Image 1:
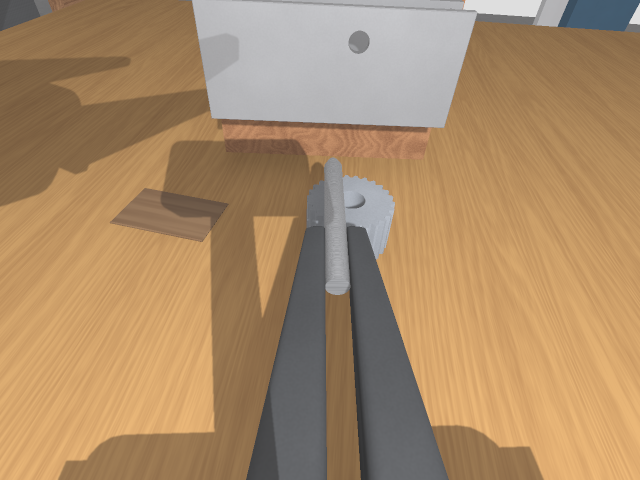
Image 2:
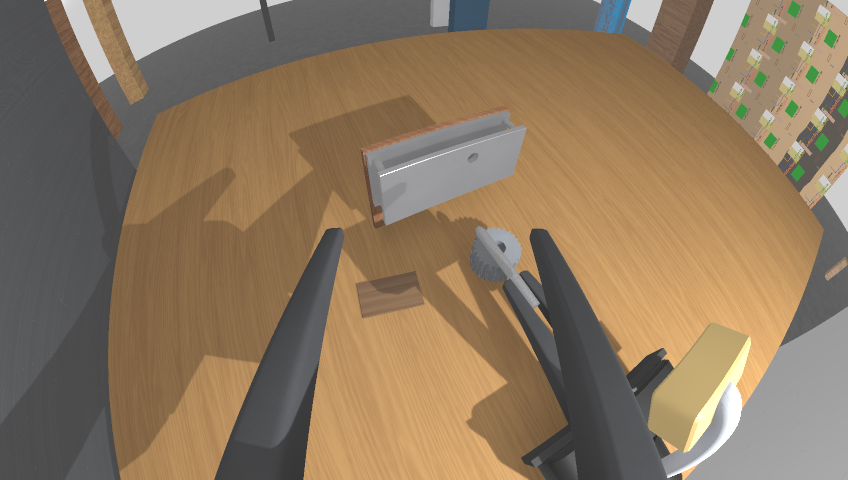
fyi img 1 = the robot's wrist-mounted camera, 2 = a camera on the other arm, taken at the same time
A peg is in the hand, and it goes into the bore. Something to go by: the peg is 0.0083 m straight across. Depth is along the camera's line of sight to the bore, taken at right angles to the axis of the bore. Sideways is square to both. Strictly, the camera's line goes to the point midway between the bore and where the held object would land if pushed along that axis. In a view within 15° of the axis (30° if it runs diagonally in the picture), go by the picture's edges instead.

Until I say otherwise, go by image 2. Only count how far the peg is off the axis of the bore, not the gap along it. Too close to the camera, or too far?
Too far.

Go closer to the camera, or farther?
Closer.

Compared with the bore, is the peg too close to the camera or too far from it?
Too far

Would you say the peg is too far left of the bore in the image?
Yes

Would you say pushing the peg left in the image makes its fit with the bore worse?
Yes
